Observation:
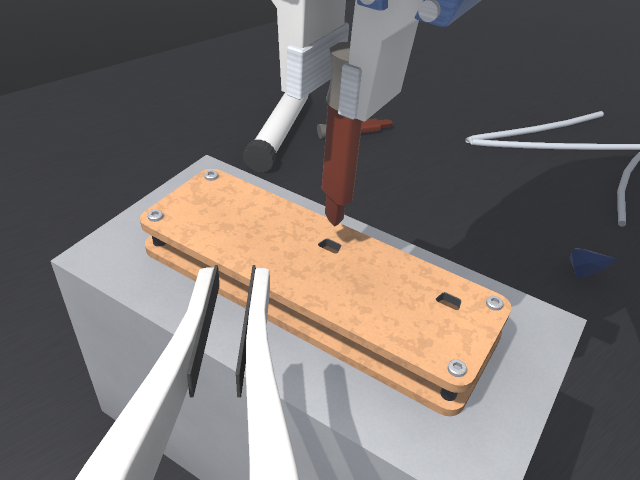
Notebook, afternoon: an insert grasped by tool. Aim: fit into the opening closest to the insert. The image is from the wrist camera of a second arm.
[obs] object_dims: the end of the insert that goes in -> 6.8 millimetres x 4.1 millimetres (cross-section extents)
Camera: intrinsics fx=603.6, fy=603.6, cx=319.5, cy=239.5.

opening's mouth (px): [330, 245]
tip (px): [334, 222]
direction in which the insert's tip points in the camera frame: [-0.06, 0.75, 0.66]
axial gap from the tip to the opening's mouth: 0.9 cm
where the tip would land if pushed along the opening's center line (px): [332, 242]
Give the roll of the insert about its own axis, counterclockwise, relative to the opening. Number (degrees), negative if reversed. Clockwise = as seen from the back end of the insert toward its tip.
-24
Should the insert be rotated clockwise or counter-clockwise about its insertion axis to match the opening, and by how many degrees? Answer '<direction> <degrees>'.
counter-clockwise 24
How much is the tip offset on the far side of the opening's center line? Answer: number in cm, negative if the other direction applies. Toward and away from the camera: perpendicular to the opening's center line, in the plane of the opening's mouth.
0.1
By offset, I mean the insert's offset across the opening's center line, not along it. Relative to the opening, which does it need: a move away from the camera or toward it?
toward
